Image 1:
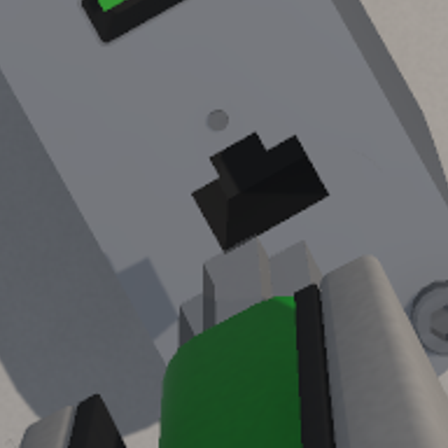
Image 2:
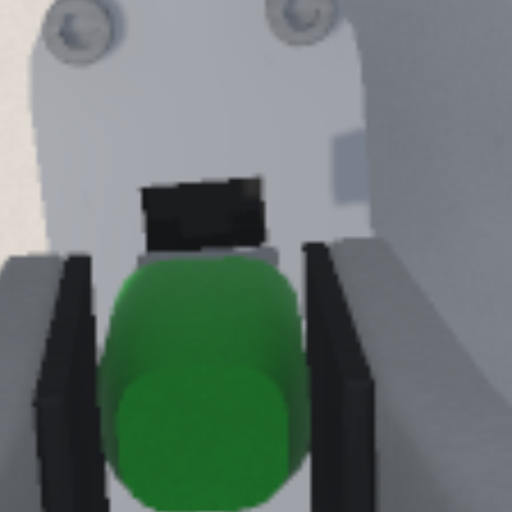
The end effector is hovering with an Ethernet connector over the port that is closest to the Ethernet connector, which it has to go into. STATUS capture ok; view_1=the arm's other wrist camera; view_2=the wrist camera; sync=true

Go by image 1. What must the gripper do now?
Roll the Ethernet connector 2 degrees counterclockwise, as seen from its rear end. Then guide it straight in.

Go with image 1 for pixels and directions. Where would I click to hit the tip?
(259, 305)

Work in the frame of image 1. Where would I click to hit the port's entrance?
(260, 194)

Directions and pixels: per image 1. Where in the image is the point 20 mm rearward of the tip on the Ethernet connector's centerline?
(269, 428)

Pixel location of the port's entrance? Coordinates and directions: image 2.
(204, 216)

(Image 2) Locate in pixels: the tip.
(210, 287)

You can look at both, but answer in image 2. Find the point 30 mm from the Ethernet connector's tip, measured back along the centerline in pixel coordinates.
(205, 402)

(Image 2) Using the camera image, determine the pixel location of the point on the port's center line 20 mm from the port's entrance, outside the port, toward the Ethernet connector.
(208, 269)

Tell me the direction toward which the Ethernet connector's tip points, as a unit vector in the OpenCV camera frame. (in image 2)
[-0.03, -0.30, 0.95]

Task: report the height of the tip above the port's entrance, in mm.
25.5 mm

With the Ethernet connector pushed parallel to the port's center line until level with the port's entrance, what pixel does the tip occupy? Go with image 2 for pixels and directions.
(204, 216)

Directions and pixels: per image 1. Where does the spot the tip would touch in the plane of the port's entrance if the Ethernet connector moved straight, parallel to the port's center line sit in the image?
(259, 194)

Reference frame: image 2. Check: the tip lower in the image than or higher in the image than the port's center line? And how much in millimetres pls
0.0 mm
